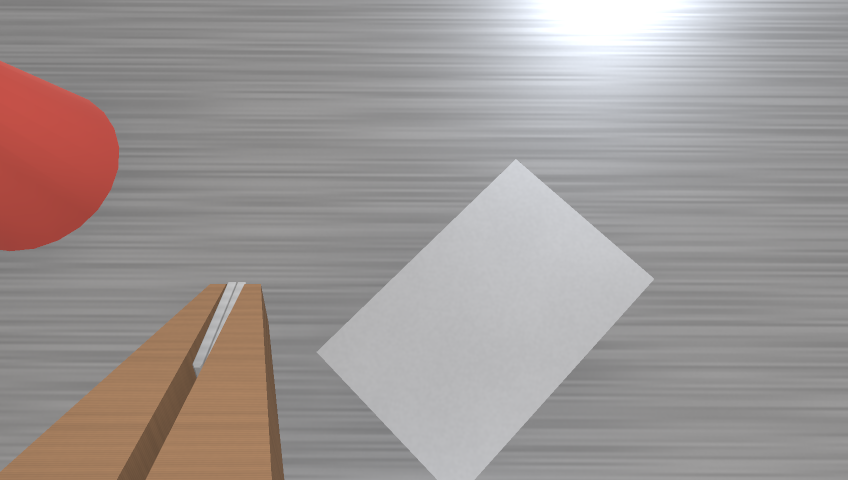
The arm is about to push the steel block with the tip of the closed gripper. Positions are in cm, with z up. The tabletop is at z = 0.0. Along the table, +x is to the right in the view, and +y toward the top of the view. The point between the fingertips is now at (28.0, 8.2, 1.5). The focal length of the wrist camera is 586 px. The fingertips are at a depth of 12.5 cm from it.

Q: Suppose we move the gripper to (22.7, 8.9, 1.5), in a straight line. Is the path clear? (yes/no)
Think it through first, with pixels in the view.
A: Path of the gripper's tip: (241, 299) to (2, 268)
Height above the table: 1.5 cm to 1.5 cm
Nothing is in the way.
Answer: yes

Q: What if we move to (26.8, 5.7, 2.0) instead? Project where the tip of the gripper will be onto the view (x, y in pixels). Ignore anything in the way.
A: (159, 419)
